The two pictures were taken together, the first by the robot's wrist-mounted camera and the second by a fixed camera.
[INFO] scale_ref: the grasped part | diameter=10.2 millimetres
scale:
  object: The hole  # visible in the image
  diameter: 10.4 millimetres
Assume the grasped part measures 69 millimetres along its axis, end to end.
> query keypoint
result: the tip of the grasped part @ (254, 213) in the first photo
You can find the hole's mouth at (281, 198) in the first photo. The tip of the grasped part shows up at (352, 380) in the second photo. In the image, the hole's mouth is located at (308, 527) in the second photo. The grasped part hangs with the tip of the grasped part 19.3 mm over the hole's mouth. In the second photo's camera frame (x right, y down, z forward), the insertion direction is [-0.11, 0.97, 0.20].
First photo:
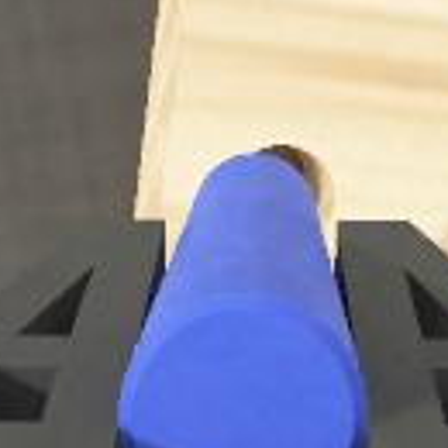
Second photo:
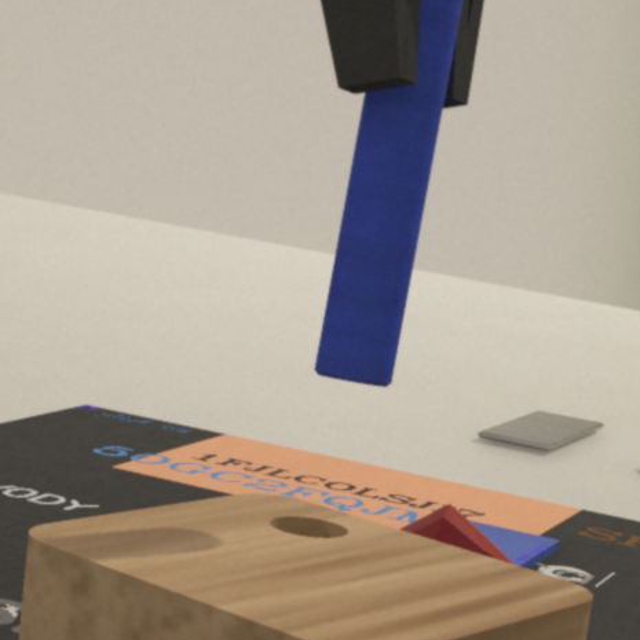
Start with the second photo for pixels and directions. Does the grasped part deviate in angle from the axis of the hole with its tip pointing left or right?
Left

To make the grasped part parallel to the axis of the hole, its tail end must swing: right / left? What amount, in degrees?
Left, 3°
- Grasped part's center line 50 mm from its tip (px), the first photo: (248, 328)
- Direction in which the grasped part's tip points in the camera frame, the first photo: [-0.01, -0.07, 1.00]
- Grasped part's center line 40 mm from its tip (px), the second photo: (408, 75)
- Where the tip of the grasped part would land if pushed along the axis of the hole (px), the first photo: (228, 191)
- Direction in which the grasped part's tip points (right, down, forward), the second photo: [-0.17, 0.98, 0.09]

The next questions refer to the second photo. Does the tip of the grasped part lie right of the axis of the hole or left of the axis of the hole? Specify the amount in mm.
Right, 3 mm

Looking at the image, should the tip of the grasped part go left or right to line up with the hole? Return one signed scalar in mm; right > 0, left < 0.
-3
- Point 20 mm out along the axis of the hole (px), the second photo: (328, 377)
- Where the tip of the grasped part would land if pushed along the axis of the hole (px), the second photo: (333, 523)
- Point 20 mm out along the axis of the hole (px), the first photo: (315, 221)

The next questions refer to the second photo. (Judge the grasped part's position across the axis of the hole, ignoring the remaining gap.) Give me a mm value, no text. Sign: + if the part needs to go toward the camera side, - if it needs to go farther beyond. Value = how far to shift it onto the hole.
4

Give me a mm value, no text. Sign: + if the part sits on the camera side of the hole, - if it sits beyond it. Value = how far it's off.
-4

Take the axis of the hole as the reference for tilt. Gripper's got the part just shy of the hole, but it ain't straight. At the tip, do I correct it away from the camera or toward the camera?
Away
